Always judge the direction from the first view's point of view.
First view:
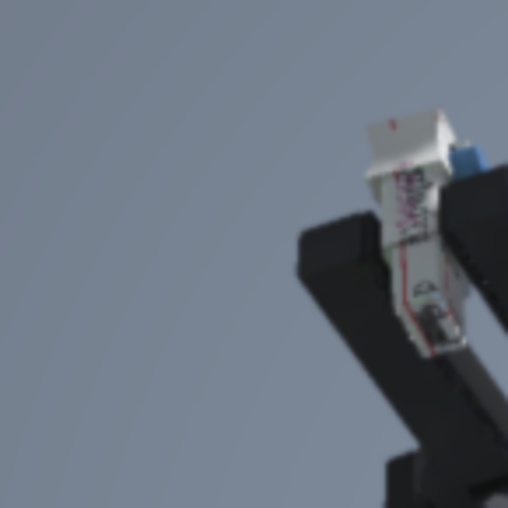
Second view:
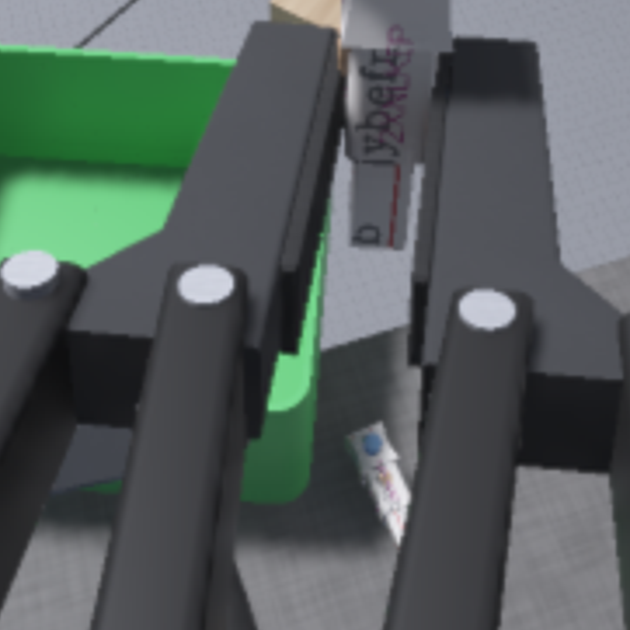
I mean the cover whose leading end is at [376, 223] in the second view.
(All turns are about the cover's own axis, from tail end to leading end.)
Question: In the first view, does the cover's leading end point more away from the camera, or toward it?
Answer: toward
